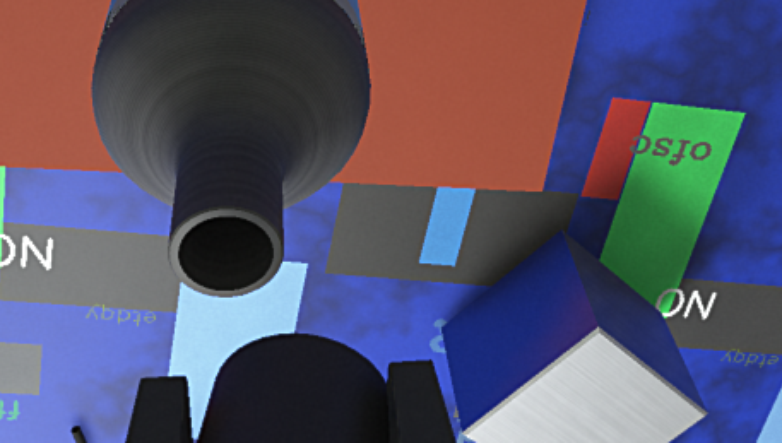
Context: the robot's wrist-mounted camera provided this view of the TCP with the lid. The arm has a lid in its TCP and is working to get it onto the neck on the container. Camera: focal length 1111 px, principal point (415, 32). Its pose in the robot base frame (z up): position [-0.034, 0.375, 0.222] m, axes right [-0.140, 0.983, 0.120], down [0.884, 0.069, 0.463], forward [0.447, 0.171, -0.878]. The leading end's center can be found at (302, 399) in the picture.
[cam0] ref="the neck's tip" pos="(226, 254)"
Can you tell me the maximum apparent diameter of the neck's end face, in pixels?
117

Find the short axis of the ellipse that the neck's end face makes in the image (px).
91

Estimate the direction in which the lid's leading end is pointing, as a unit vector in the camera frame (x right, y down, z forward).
[0.06, -0.45, 0.89]

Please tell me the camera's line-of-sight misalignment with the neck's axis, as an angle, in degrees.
38.8

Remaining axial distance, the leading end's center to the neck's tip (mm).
11 mm

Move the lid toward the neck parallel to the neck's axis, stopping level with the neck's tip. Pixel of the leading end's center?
(299, 315)

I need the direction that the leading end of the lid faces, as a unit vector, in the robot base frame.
[-0.01, 0.17, -0.98]

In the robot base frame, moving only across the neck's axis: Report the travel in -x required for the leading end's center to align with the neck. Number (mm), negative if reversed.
8

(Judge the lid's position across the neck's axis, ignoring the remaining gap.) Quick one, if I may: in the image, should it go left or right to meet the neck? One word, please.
left

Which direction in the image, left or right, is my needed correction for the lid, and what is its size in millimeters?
Left, 7 mm

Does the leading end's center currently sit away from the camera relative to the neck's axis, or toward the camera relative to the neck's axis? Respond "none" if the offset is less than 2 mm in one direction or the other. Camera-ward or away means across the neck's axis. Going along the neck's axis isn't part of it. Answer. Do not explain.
away

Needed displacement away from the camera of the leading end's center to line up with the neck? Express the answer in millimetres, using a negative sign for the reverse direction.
-8

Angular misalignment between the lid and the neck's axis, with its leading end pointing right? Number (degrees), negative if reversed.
10.1

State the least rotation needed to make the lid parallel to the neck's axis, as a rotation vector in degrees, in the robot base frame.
[-10, -1, 0]

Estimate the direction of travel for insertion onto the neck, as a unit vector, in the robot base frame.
[0.00, 0.00, -1.00]

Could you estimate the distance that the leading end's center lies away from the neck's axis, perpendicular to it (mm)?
11
